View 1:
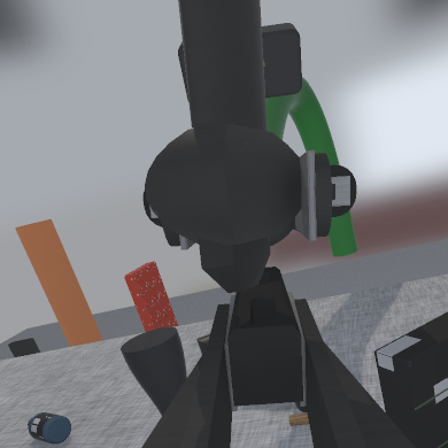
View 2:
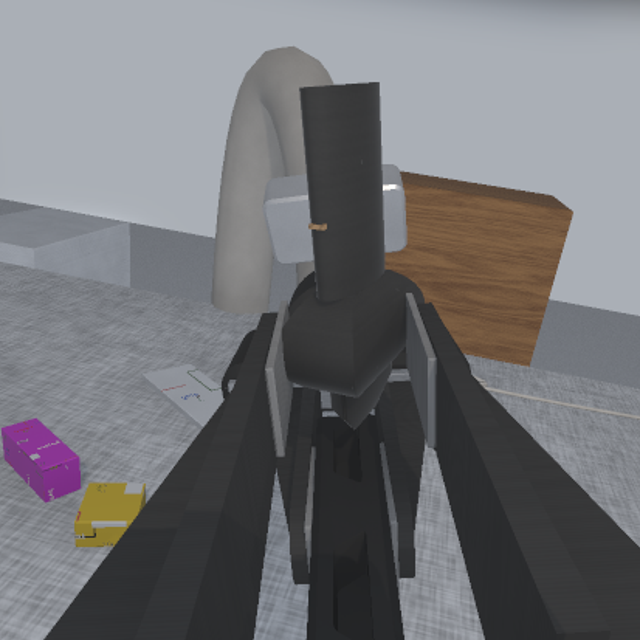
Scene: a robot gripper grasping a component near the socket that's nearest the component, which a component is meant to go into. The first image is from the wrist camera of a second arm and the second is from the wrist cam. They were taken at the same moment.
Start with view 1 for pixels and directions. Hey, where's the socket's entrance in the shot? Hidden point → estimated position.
(263, 308)

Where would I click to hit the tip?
(245, 287)

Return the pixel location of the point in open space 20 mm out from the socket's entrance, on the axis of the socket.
(258, 240)

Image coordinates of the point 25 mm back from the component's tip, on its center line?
(238, 194)

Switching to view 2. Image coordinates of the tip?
(360, 416)

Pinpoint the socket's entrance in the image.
(346, 448)

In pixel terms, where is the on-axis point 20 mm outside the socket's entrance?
(342, 386)

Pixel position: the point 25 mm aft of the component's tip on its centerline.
(356, 335)

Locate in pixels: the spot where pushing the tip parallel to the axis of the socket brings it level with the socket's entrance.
(362, 438)

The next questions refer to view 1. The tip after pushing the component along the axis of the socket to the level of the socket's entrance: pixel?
(247, 313)

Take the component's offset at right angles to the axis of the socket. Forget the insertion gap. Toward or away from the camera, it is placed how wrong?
Too much toward the camera

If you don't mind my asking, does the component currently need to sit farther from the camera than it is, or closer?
farther

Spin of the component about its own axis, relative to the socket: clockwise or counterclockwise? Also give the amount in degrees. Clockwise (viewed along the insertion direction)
28° clockwise
